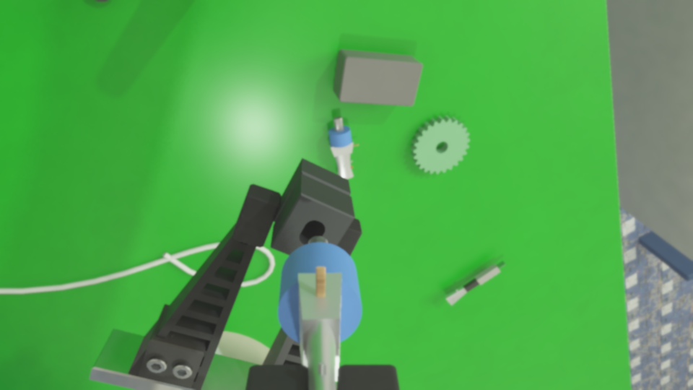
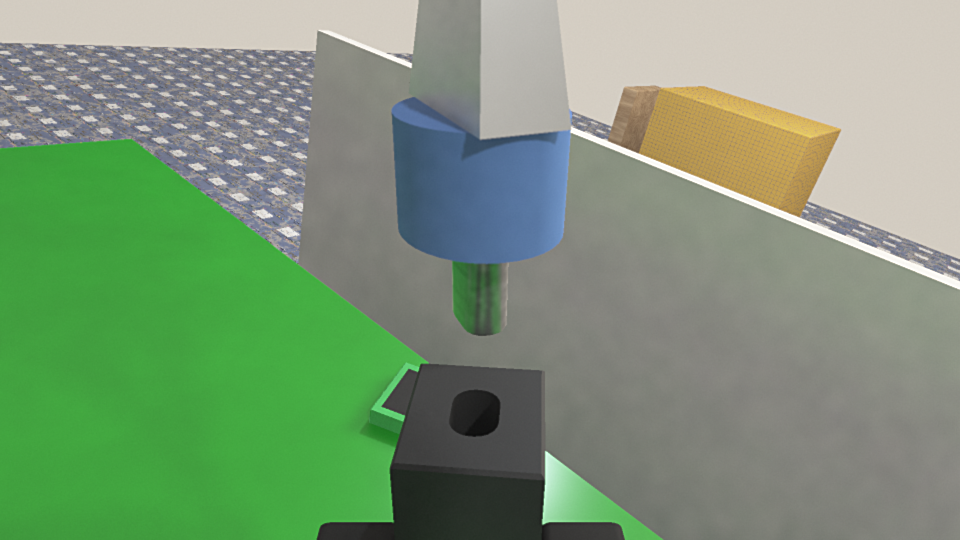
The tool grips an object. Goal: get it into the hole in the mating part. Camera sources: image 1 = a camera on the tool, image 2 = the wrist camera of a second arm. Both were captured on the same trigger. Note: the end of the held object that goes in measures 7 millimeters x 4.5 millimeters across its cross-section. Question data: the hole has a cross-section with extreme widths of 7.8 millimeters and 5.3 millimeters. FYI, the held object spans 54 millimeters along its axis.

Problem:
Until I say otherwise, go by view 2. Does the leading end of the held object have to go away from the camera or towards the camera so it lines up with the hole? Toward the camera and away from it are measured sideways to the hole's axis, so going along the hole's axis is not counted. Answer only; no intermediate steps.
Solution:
Towards

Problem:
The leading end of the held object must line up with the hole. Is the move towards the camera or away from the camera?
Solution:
Towards

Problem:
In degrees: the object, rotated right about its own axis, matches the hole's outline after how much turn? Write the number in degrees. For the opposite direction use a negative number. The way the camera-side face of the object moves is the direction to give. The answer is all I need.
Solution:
-27.4

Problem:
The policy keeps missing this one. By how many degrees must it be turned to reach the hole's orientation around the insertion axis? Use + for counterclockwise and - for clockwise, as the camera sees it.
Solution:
-27.4°

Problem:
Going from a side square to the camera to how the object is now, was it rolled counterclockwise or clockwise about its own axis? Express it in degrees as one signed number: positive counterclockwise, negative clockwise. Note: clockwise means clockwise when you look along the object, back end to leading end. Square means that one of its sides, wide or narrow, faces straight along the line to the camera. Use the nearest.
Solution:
22.5
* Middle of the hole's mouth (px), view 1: (312, 233)
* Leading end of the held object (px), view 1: (318, 248)
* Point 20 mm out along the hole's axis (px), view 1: (312, 283)
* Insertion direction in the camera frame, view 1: [-0.06, -0.46, 0.89]
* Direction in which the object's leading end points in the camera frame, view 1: [-0.06, -0.46, 0.89]
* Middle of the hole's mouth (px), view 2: (475, 412)
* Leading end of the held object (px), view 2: (479, 318)
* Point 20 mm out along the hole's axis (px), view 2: (476, 241)
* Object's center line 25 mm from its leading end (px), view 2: (481, 69)
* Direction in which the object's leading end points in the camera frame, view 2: [0.00, 0.89, 0.45]
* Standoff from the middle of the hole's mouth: 10.1 mm
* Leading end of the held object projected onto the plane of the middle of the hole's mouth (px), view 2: (478, 396)
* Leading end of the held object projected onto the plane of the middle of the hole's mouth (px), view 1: (317, 225)

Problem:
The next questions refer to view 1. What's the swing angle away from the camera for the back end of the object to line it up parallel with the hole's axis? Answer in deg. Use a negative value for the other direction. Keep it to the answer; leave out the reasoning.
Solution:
0.0
